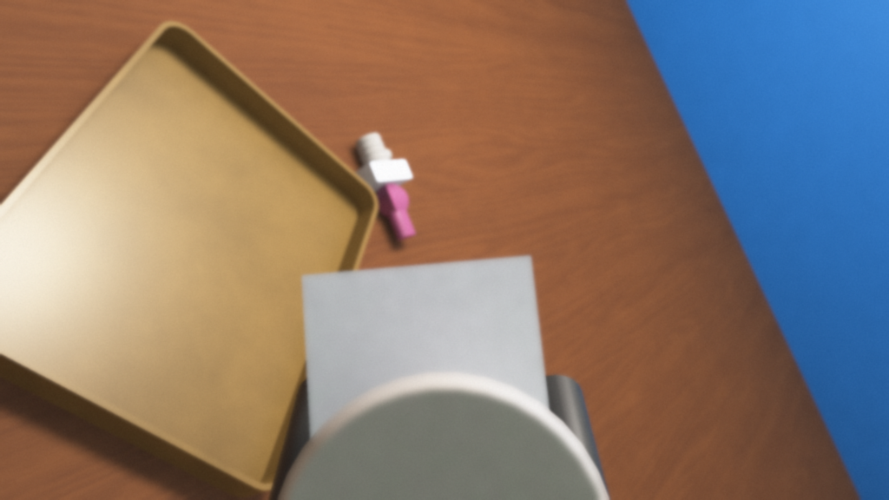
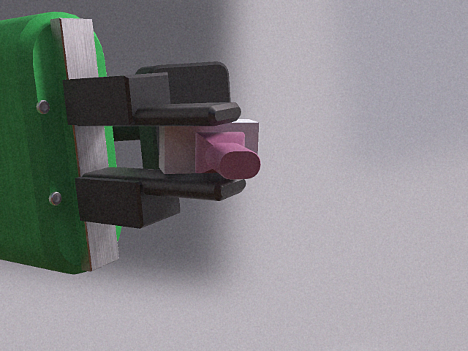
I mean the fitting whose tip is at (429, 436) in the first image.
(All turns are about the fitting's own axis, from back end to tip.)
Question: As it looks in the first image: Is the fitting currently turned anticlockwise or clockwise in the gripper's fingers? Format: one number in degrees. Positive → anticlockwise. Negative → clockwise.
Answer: 6

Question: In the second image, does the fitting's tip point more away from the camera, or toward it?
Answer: Toward

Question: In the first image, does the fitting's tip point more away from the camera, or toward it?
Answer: Away
